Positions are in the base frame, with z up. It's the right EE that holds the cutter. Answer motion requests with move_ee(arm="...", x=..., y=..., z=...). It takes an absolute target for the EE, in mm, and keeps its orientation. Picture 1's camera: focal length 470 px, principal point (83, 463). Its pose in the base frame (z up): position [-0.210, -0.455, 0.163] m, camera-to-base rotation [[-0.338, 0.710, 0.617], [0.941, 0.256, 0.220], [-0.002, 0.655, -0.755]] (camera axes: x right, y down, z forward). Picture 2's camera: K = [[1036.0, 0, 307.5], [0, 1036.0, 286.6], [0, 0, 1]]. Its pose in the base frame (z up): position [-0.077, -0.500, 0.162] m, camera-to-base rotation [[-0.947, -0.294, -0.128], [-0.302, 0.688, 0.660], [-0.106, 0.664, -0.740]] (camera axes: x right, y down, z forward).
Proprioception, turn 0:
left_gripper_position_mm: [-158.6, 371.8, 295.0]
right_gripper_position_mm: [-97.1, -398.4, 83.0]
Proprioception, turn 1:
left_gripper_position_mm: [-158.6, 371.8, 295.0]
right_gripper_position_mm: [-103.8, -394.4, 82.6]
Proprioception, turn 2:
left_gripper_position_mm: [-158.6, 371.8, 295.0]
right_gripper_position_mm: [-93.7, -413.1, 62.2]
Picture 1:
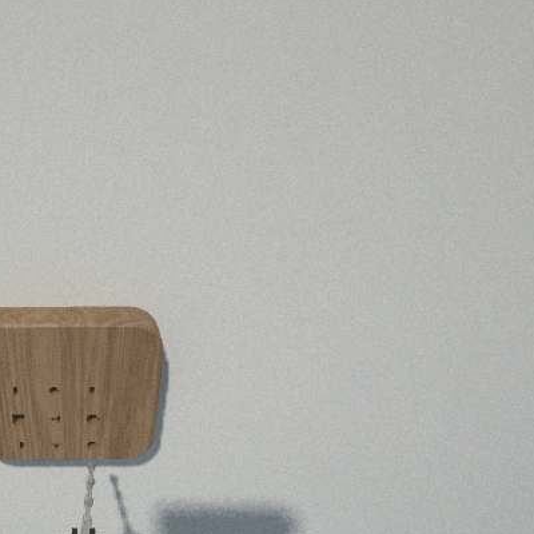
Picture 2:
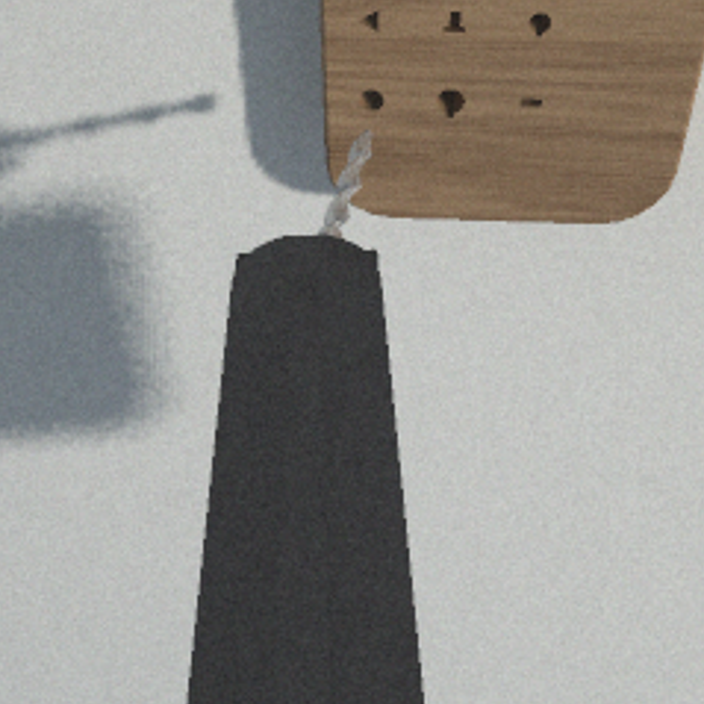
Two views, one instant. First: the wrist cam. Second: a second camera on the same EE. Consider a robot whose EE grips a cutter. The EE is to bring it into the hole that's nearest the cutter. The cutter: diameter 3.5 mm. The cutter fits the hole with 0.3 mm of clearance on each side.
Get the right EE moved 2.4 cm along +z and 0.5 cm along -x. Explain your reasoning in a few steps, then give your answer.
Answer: Now at [-93.7, -413.1, 62.2]
Move by [-5.0, 0.0, 24.0]
x: -93.7 - 5.0 = -98.7
y: -413.1 + 0.0 = -413.1
z: 62.2 + 24.0 = 86.2
Answer: move_ee(arm="right", x=-98.7, y=-413.1, z=86.2)
